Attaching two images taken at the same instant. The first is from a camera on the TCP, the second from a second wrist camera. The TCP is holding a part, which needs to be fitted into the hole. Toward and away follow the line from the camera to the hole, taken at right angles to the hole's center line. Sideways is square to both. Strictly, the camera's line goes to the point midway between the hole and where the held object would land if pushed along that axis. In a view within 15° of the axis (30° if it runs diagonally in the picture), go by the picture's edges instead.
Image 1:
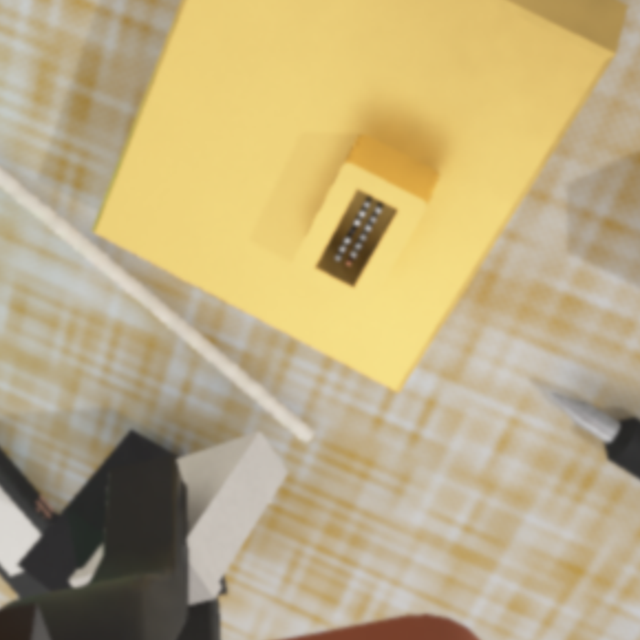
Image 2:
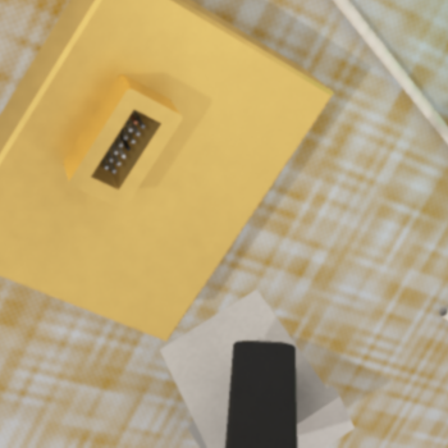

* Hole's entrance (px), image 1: (355, 239)
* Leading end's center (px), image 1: (224, 466)
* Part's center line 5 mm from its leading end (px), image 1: (208, 490)
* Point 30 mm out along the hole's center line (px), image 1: (304, 347)
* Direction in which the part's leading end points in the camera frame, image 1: [0.45, -0.46, 0.77]
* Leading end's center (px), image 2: (215, 331)
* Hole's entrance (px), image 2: (126, 150)
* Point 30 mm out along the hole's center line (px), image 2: (159, 217)
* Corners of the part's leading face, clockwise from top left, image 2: (158, 348), (255, 288), (269, 315), (175, 375)
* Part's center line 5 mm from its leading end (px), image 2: (228, 353)
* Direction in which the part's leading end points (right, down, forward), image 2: [-0.36, -0.37, 0.86]
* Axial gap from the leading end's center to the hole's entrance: 61 mm
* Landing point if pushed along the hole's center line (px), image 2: (132, 162)
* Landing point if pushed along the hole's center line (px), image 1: (344, 222)
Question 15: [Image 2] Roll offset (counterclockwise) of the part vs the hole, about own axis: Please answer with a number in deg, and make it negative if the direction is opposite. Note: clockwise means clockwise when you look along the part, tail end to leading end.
-32
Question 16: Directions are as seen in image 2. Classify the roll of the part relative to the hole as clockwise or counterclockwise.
Clockwise
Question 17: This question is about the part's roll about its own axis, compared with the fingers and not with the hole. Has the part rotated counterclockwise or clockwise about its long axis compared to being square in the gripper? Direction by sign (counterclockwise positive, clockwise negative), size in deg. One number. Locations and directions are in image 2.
22
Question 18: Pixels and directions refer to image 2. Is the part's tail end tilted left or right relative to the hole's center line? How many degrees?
Right, 3°
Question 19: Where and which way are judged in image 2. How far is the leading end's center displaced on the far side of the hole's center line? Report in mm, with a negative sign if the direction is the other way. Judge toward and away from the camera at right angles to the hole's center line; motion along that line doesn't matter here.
3
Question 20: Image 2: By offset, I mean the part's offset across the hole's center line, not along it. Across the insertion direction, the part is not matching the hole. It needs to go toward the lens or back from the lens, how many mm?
Toward the lens, 3 mm.
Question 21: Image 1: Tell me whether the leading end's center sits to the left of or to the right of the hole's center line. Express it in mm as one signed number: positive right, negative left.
-3
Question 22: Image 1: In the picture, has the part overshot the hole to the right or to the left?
It has overshot to the left.
